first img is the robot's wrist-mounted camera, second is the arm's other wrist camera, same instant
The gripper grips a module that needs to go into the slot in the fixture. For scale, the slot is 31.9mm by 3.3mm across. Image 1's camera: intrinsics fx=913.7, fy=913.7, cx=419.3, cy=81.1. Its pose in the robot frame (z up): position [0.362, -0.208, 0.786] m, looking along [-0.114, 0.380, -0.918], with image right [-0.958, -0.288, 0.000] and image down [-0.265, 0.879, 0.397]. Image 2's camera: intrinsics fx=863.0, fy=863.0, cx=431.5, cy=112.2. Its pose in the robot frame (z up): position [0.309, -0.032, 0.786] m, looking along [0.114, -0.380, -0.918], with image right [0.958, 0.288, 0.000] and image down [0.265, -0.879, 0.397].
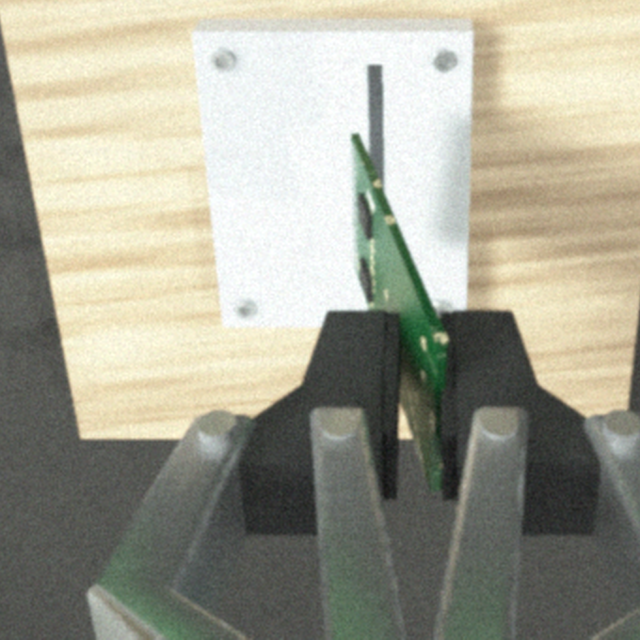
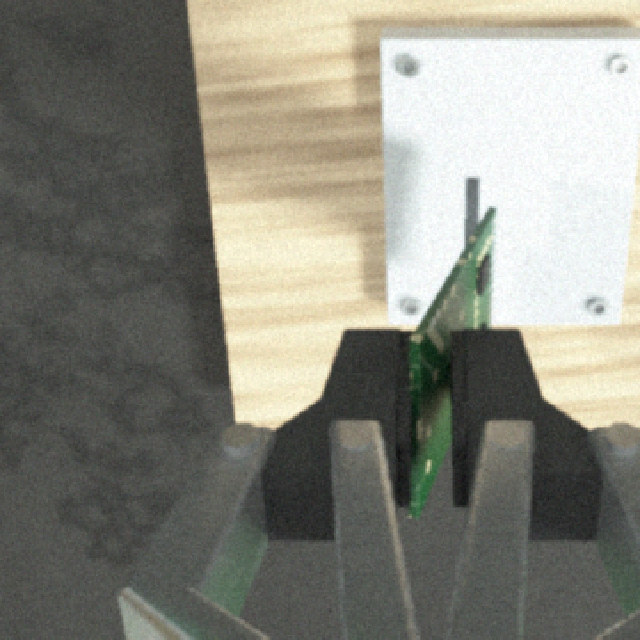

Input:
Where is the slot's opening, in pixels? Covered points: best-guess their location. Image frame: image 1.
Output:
x=376, y=137
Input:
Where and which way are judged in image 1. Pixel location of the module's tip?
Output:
x=355, y=201
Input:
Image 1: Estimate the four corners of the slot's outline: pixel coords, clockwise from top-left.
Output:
x=366, y=63, x=383, y=63, x=385, y=206, x=369, y=206
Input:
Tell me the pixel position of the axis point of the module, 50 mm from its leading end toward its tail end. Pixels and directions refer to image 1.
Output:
x=438, y=419
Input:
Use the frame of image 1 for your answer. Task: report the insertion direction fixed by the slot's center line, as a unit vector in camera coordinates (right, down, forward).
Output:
[0.00, -0.40, 0.92]
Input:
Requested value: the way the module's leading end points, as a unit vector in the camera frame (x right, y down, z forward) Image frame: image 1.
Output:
[-0.28, -0.49, 0.83]
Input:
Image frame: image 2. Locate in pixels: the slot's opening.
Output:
x=471, y=241
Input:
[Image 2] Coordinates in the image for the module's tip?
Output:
x=490, y=277
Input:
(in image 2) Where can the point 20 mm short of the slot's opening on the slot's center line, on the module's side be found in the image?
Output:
x=475, y=295
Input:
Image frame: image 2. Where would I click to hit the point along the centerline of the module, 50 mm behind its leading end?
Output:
x=414, y=431
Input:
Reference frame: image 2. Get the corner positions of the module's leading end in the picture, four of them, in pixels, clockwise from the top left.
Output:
x=489, y=205, x=497, y=206, x=491, y=344, x=484, y=343
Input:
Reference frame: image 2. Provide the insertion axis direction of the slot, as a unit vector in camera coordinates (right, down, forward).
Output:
[0.00, -0.40, 0.92]
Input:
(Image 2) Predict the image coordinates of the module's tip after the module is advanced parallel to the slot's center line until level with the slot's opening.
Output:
x=485, y=227
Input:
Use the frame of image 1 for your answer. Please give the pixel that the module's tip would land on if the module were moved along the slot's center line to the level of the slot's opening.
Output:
x=361, y=153
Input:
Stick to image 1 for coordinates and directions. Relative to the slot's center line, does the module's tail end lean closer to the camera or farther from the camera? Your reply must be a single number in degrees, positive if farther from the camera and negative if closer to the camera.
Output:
+4.9
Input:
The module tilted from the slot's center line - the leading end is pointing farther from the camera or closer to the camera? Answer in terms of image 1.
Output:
Closer
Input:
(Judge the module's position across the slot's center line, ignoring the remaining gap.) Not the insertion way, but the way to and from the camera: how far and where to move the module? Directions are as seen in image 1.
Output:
3.8 mm closer to the camera
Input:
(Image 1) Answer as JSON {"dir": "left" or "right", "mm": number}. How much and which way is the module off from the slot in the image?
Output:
{"dir": "left", "mm": 2.5}
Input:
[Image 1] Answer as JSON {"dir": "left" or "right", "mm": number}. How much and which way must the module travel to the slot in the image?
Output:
{"dir": "right", "mm": 2.5}
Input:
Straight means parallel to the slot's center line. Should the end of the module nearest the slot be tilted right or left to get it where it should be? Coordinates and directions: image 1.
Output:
right
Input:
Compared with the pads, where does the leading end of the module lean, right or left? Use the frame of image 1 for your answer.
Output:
Left
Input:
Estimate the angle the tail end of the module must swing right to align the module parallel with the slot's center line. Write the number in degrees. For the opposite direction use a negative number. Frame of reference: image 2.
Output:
+15.6
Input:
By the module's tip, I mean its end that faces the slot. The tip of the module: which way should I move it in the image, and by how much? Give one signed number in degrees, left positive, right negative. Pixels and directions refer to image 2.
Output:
15.6°
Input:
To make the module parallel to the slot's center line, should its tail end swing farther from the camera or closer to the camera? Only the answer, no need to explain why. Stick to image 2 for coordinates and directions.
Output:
Farther
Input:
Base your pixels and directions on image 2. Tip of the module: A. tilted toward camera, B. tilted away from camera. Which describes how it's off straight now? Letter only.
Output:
B
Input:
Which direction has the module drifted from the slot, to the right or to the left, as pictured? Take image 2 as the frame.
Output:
It has drifted to the right.
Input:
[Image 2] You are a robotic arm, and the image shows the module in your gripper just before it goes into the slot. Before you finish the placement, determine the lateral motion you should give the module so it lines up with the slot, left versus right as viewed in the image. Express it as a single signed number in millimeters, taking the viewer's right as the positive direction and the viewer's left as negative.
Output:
-3.3 mm
